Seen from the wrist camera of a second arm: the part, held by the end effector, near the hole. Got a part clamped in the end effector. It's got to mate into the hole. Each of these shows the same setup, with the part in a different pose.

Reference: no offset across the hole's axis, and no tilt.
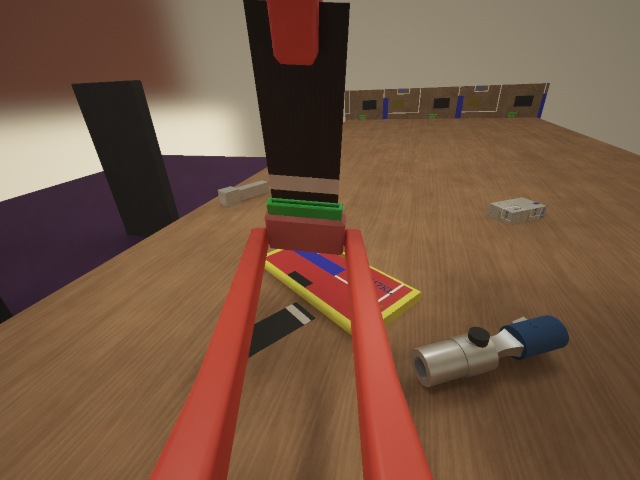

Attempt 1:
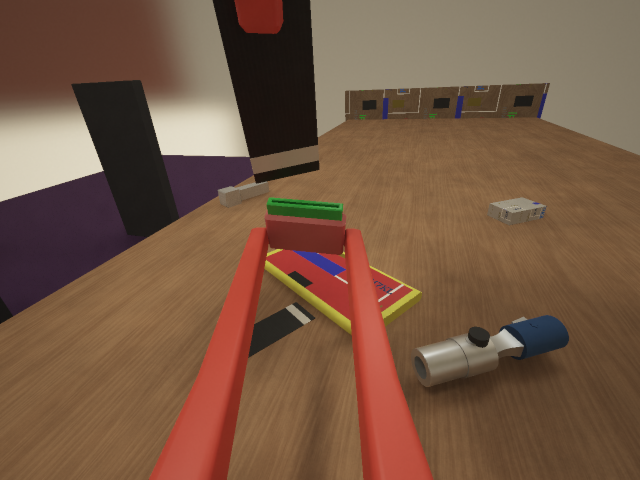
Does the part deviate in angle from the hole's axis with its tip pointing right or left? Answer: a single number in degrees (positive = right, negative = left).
3
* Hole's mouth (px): (304, 203)
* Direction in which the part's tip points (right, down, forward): [0.05, 0.70, 0.71]
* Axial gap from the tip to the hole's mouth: 5.9 mm
